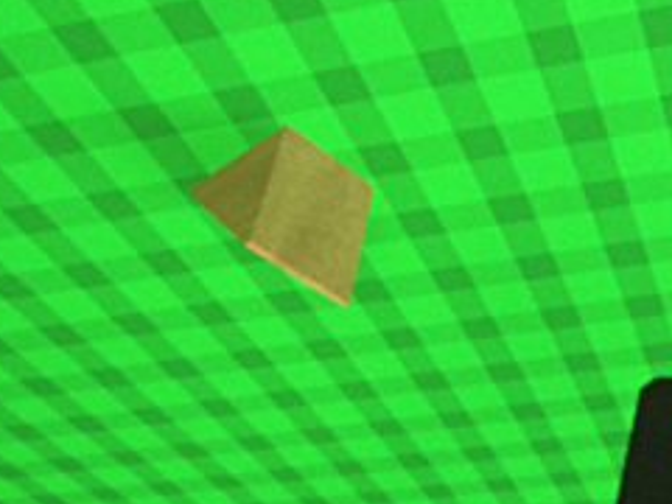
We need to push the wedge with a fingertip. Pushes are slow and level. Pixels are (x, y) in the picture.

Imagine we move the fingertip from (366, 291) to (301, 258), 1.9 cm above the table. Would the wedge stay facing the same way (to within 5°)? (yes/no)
no
